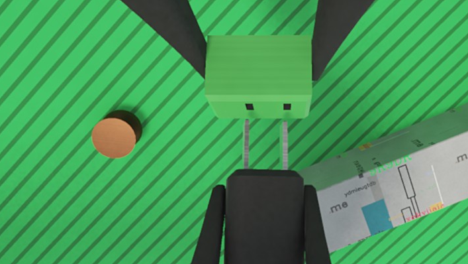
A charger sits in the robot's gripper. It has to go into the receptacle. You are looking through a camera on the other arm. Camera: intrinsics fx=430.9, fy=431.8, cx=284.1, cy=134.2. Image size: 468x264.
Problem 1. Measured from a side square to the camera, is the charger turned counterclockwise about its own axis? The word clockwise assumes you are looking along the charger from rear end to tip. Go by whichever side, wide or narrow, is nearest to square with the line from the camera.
no
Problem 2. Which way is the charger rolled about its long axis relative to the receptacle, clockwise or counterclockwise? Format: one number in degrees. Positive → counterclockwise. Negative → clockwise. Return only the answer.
-10.8
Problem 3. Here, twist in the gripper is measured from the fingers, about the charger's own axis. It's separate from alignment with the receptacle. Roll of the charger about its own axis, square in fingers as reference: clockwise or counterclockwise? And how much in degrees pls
clockwise, 10.8°
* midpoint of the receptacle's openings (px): (268, 106)
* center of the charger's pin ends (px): (264, 122)
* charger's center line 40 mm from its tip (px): (263, 244)
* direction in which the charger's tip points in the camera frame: [0.00, -0.97, 0.23]
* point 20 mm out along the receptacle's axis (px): (267, 165)
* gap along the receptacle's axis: 5 mm
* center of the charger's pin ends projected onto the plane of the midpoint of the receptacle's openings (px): (265, 107)
